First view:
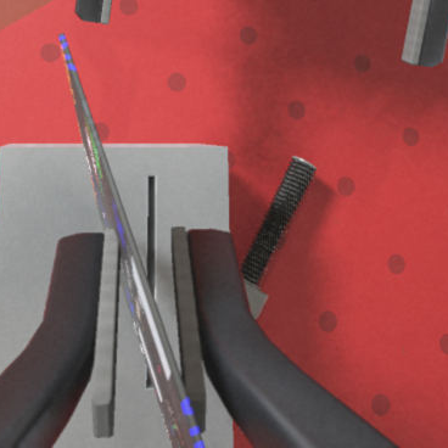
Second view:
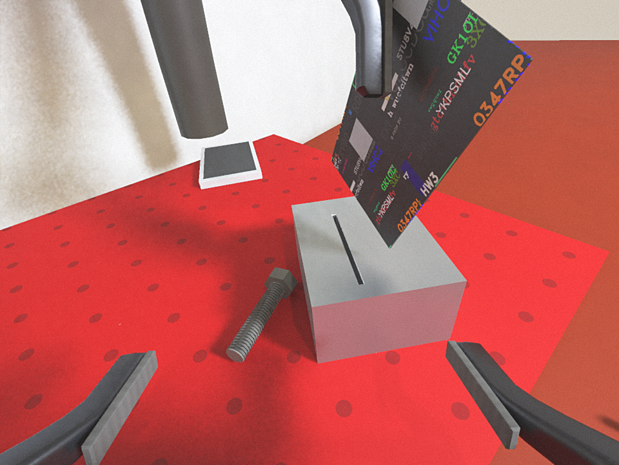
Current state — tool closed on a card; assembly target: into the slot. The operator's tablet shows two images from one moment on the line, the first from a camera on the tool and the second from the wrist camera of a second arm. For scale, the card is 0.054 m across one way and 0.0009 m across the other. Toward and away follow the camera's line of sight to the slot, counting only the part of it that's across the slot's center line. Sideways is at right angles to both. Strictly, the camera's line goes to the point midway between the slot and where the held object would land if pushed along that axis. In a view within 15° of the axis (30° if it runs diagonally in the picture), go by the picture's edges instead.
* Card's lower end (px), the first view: (134, 319)
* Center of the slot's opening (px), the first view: (151, 278)
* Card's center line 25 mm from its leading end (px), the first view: (131, 300)
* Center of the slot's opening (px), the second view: (345, 244)
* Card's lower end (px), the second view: (358, 201)
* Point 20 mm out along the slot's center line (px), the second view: (345, 210)
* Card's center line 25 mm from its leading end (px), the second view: (374, 165)
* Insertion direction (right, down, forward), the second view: [0.07, 0.81, 0.58]
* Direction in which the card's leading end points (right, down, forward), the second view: [-0.14, 0.51, 0.85]
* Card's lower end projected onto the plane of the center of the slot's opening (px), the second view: (358, 237)
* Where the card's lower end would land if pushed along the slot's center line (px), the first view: (124, 295)

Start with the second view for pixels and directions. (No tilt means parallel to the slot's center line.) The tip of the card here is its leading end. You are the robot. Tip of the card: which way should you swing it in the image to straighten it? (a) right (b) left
a

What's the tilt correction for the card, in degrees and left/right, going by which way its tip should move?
14° right

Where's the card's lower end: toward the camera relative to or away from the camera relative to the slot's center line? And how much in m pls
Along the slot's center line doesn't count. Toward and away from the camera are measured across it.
Away, 0.006 m

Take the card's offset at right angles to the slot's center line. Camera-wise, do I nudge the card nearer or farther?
nearer

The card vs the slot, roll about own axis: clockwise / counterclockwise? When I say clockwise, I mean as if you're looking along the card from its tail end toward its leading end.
Counterclockwise

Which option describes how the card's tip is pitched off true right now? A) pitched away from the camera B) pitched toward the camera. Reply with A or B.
A

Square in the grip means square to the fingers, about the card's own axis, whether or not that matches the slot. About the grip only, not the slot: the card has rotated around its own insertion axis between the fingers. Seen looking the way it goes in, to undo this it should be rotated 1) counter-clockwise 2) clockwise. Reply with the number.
2

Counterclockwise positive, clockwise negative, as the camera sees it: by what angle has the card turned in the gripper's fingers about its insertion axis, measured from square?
19°
